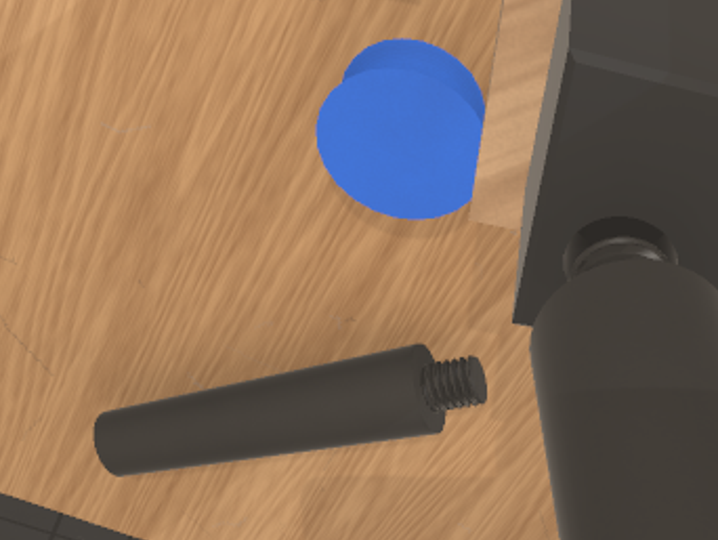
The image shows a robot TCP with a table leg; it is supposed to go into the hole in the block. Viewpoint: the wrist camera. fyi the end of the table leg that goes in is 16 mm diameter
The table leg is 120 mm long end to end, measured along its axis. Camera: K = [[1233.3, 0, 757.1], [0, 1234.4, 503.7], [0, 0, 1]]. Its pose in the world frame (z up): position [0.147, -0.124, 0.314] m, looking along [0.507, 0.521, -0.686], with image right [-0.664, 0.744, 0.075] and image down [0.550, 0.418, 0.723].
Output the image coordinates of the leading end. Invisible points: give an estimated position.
[620, 279]
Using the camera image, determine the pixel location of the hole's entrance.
[621, 265]
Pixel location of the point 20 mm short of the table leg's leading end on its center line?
[637, 363]
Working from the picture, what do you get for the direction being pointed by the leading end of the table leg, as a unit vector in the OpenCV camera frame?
[-0.19, -0.70, 0.69]
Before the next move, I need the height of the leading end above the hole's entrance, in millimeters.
6.0
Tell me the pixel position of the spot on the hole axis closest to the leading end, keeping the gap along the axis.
[621, 289]
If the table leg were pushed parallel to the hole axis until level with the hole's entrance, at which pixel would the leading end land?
[620, 255]
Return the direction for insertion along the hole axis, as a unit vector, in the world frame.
[0.00, 0.00, -1.00]
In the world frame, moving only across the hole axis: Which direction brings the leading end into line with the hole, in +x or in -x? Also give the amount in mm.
1.4 mm +x
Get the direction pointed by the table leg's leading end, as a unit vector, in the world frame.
[0.09, -0.07, -0.99]
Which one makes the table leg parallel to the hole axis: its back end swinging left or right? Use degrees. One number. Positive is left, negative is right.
6
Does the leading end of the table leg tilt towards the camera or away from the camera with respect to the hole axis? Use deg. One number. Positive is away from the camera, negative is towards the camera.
2
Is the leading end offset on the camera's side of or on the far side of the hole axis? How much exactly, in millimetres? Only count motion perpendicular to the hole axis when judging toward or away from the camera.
1.7 mm to the camera's side
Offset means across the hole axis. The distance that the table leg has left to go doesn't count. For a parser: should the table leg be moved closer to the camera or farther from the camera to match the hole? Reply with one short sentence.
It should be moved farther from the camera.
